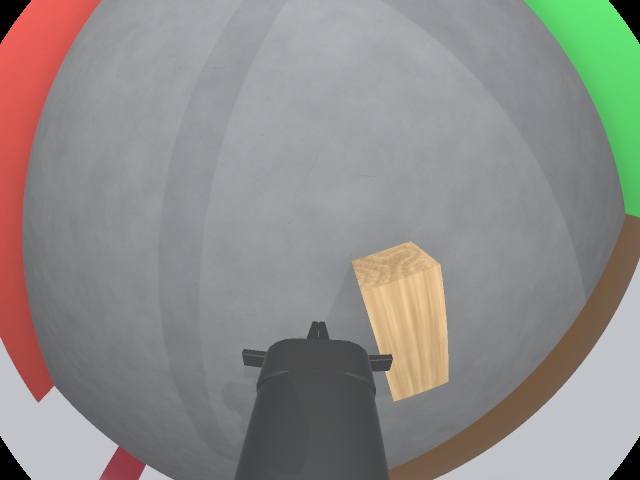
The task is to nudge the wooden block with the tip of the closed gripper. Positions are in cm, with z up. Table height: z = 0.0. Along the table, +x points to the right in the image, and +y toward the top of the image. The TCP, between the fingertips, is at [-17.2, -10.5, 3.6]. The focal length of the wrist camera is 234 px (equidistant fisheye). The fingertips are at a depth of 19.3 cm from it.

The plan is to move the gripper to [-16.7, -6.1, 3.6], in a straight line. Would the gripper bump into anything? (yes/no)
no

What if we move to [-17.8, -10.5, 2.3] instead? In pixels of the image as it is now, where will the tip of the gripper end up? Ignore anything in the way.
[311, 315]

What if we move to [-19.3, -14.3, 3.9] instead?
[296, 356]
